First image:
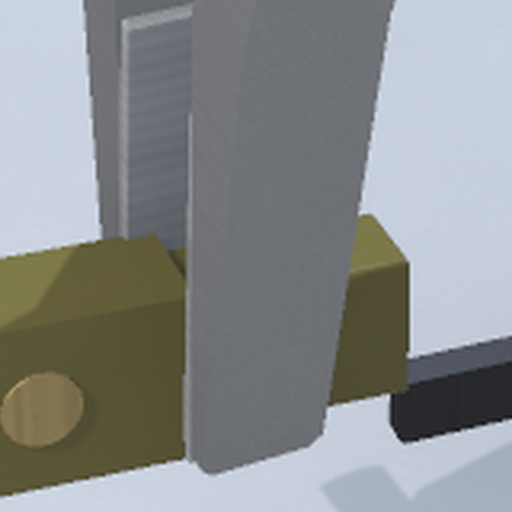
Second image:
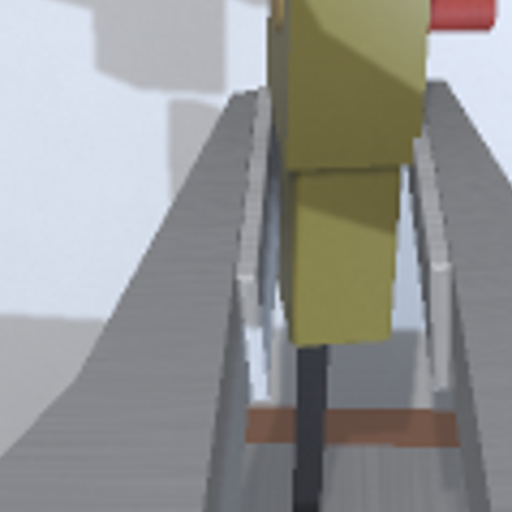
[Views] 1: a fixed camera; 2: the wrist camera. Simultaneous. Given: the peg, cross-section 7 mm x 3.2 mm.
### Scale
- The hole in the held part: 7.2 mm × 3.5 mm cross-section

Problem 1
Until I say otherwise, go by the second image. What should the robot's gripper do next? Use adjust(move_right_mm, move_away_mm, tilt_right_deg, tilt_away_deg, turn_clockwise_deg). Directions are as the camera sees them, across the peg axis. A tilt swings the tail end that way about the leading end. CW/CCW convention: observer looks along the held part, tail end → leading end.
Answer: adjust(-1.6, 10.6, 0, 1, 8)
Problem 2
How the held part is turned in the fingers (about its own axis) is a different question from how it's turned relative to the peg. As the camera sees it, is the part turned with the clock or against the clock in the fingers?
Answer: against
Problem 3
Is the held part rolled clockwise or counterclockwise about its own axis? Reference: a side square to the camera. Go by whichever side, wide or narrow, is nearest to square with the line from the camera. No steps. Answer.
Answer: counterclockwise
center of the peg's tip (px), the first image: [394, 404]
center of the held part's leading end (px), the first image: [390, 301]
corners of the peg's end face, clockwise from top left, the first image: [391, 369], [400, 386], [397, 438], [388, 421]
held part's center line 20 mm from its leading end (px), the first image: [168, 344]
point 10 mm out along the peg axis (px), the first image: [286, 428]
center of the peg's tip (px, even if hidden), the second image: [316, 256]
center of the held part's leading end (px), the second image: [330, 307]
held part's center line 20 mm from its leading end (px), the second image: [339, 122]
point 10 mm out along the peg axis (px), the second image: [319, 170]
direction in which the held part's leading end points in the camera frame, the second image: [0.00, 0.95, 0.31]
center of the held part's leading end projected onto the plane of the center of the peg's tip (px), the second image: [330, 310]
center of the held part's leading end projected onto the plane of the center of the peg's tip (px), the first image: [393, 300]
